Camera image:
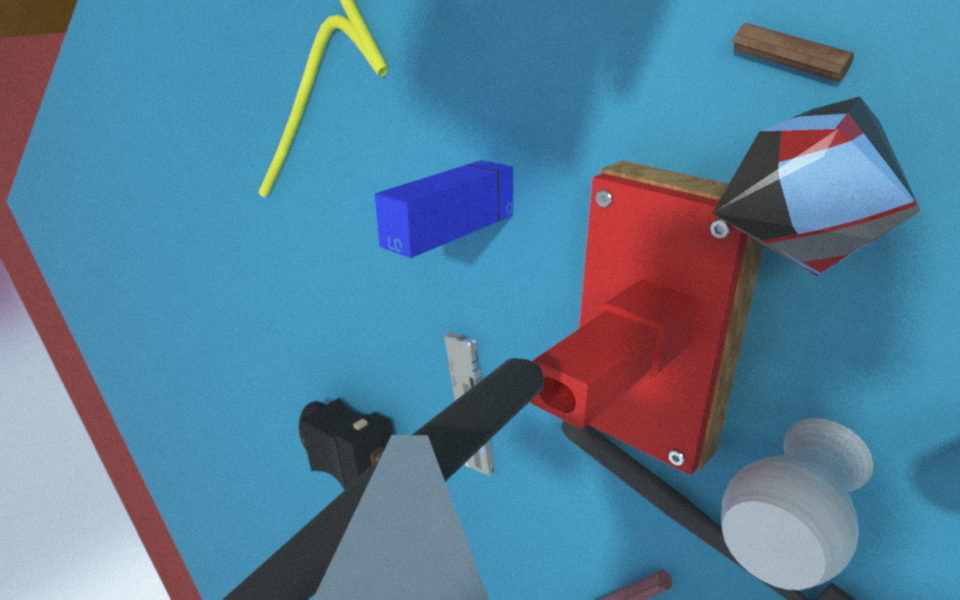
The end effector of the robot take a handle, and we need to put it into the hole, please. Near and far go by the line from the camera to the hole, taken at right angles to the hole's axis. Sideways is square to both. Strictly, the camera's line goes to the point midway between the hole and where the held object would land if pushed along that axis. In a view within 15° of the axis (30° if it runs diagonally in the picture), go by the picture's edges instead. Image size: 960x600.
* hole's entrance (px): (556, 394)
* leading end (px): (530, 369)
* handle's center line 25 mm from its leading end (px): (476, 416)
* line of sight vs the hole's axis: 47.1°
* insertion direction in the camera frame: [0.66, -0.35, 0.67]
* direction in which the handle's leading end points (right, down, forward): [0.50, -0.29, 0.82]
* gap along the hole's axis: 0.0118 m
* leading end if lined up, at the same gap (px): (528, 416)
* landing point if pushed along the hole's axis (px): (559, 349)
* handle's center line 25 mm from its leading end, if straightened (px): (457, 420)
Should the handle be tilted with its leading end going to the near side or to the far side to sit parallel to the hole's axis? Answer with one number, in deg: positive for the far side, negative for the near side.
-12.4
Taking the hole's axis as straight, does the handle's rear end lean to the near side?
yes
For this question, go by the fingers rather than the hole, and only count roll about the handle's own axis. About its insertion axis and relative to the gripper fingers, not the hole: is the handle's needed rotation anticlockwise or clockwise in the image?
anticlockwise
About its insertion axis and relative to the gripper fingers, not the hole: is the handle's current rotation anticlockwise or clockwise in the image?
clockwise
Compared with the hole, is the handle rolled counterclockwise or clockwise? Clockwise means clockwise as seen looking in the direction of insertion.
clockwise
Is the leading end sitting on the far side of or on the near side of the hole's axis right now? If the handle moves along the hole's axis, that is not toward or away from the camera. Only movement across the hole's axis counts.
near side
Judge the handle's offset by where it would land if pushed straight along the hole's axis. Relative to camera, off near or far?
Near
